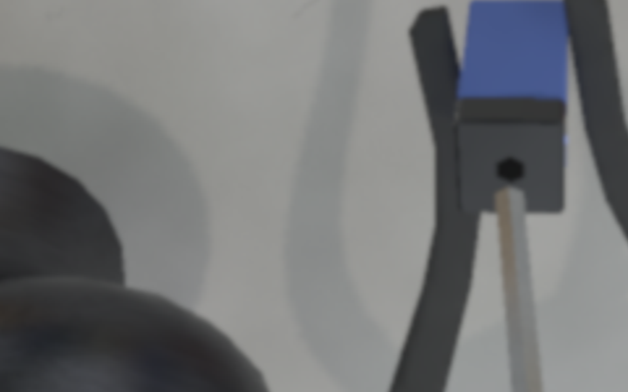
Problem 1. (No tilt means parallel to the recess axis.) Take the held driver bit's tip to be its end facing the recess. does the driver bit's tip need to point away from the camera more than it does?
yes

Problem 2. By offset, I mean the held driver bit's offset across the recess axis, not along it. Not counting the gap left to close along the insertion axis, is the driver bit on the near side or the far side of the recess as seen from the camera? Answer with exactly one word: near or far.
near

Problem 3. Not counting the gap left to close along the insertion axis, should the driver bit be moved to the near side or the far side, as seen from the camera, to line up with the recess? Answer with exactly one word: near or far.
far

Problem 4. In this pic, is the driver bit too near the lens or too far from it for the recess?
Too near

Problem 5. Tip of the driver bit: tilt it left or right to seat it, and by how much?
Right by 6.0°

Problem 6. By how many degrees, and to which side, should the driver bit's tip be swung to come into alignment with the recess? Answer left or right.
6.0 degrees, right
